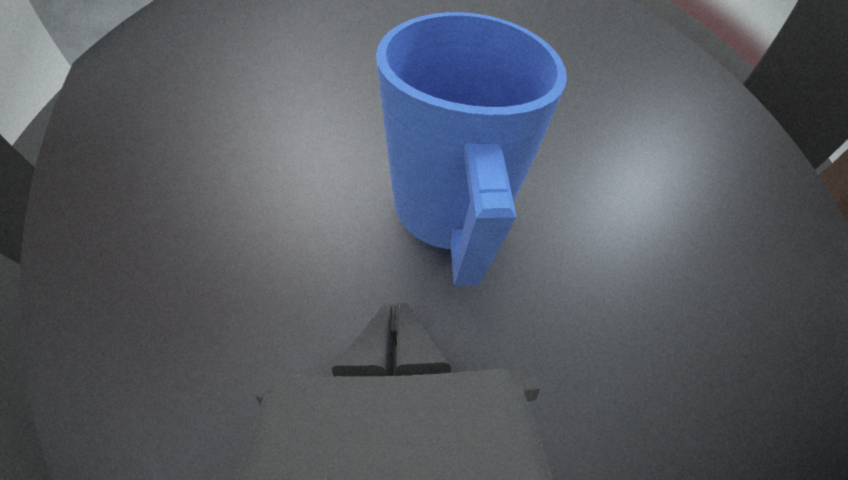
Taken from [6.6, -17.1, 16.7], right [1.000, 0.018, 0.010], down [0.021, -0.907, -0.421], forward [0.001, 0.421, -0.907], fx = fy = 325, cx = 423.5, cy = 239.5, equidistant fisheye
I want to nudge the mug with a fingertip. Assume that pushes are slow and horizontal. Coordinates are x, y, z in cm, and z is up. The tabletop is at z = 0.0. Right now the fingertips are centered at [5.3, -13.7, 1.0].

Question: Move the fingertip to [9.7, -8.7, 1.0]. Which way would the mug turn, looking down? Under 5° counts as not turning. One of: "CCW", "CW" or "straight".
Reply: CCW

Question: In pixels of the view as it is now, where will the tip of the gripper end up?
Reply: [479, 223]
